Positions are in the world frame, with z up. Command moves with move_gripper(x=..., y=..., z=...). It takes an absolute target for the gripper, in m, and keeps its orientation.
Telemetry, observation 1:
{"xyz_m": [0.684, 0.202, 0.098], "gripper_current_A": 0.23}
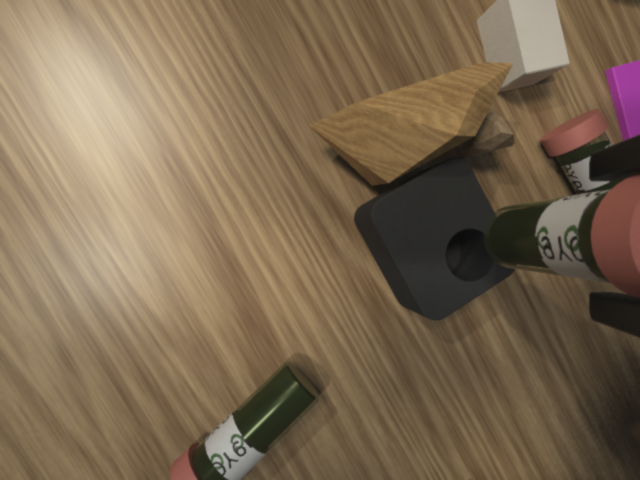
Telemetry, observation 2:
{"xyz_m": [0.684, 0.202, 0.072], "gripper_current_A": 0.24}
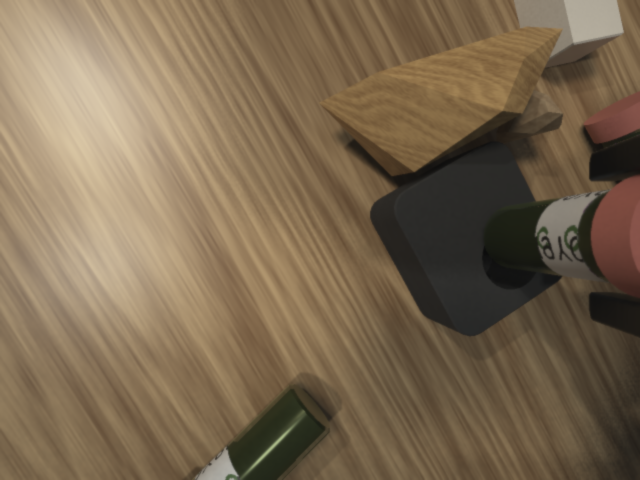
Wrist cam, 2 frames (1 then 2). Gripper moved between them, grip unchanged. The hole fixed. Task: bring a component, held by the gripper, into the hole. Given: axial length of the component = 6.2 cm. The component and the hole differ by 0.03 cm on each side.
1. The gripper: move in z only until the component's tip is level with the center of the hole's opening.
move_gripper(x=0.684, y=0.202, z=0.070)
